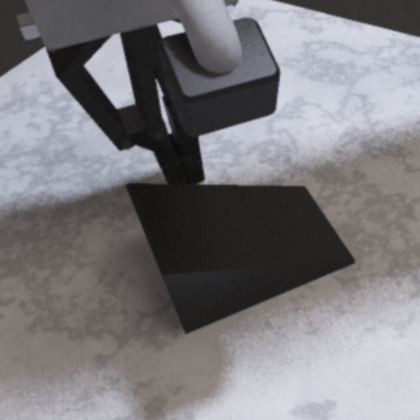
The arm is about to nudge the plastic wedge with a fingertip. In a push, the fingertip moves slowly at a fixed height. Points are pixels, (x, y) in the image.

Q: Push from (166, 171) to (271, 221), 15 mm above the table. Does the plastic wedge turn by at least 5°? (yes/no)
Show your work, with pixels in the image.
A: In the image, it goes mostly right.
The center of mass is at (222, 244).
The push's line passes above the center of mass.
Pushing right, above the center of mass, turns it clockwise.
Answer: yes
